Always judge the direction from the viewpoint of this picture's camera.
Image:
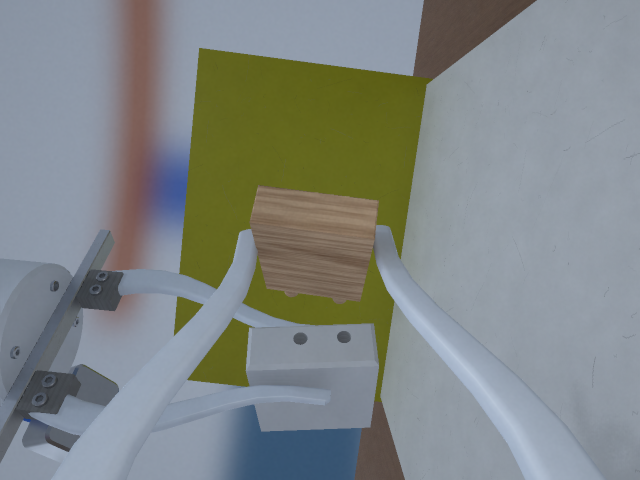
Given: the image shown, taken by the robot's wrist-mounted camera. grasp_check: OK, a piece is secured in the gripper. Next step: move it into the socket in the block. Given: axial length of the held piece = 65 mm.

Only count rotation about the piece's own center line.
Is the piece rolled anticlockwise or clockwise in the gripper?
clockwise

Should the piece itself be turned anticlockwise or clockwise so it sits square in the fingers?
anticlockwise
